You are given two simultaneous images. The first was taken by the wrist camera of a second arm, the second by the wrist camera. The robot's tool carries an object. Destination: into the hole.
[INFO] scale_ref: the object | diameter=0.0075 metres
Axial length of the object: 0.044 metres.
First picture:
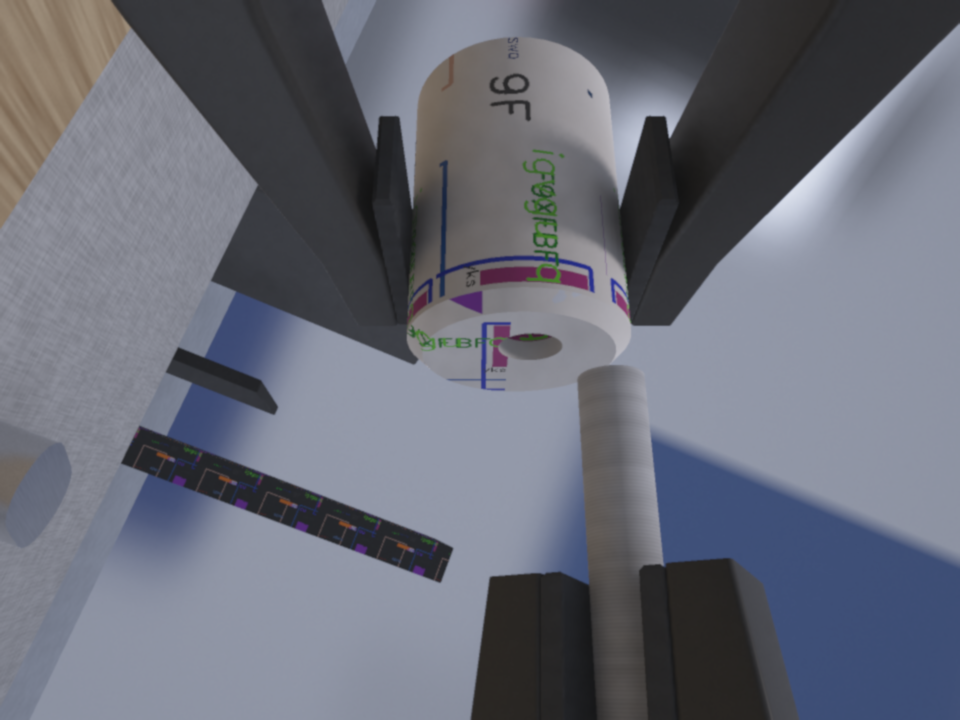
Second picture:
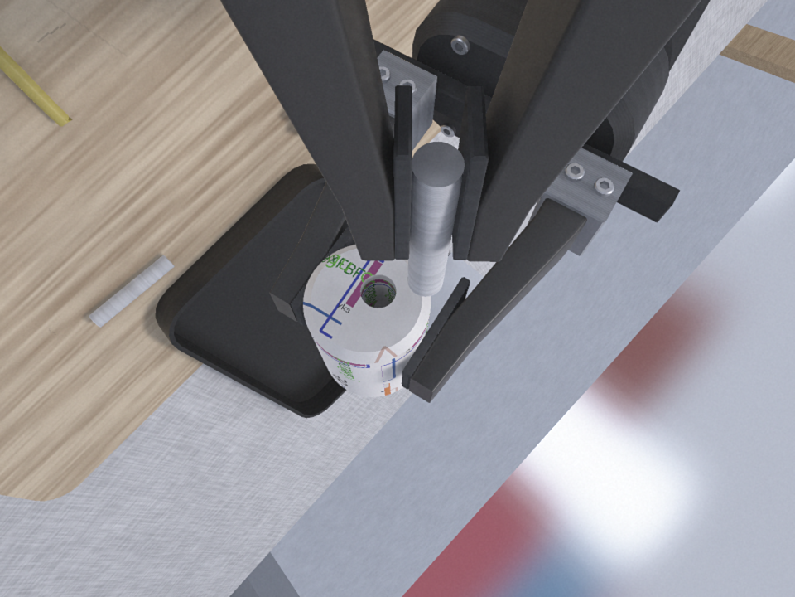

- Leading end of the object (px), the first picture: (610, 378)
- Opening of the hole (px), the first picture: (530, 347)
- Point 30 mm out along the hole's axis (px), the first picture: (538, 603)
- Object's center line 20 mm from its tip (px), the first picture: (625, 560)
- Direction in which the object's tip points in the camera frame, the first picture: [0.00, -0.91, 0.40]
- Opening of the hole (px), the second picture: (378, 291)
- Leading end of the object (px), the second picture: (425, 279)
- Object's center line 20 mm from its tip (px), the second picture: (429, 238)
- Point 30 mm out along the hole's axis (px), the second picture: (372, 229)
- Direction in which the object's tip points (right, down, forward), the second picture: [0.00, 0.34, 0.94]
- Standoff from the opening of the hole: 6 mm
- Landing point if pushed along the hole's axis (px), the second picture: (424, 290)
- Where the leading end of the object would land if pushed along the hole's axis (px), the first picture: (606, 327)
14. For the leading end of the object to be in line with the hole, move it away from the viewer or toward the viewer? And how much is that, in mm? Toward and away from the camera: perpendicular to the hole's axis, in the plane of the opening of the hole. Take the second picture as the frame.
0 mm
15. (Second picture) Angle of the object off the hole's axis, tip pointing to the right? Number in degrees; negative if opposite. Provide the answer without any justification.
0
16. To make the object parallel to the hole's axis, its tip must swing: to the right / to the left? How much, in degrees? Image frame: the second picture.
0°
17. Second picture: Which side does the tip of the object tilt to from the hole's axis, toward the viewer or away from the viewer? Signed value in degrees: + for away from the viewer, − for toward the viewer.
0
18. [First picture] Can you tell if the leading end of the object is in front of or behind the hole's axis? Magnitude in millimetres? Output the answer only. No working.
In front, 4 mm
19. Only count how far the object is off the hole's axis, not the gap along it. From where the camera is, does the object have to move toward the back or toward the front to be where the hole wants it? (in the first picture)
back
